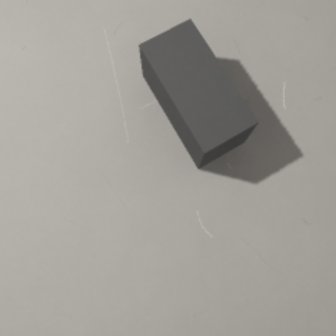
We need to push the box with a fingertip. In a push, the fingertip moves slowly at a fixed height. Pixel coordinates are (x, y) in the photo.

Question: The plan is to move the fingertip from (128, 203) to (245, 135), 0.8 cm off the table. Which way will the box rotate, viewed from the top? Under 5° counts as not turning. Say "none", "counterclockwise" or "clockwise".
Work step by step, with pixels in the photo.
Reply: In the photo, it goes mostly right.
The center of mass is at (194, 96). Projected to the push's height, it's at (192, 104).
The push's line passes below the center of mass.
Pushing right, below the center of mass, turns it counterclockwise.
Answer: counterclockwise
